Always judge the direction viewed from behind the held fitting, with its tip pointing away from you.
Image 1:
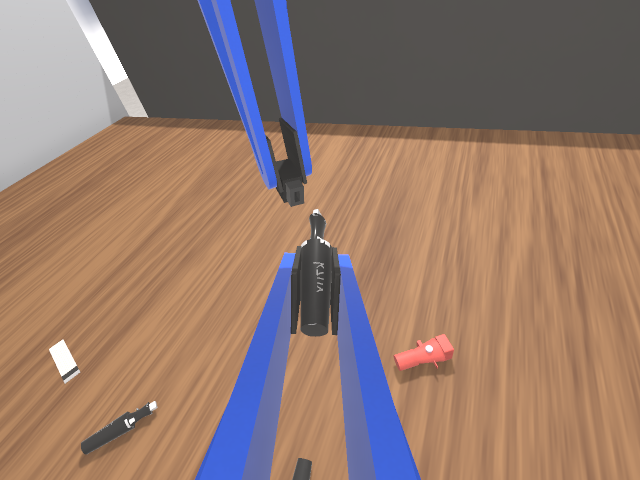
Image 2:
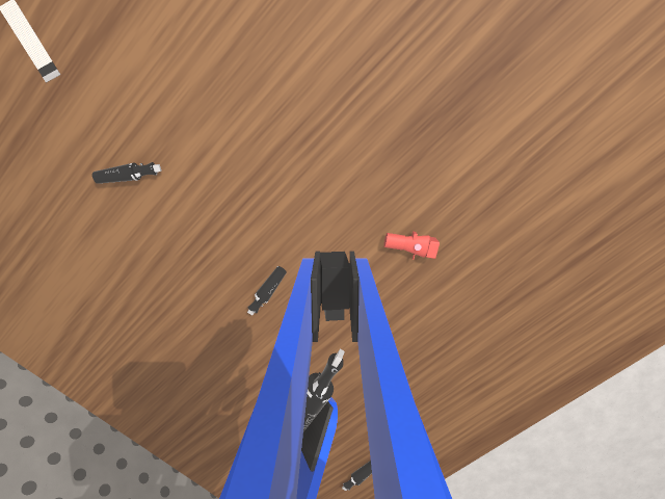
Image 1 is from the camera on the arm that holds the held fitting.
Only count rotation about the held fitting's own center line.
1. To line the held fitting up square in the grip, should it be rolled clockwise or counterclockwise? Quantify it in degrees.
22° clockwise
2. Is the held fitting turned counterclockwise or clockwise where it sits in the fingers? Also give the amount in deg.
22° counterclockwise
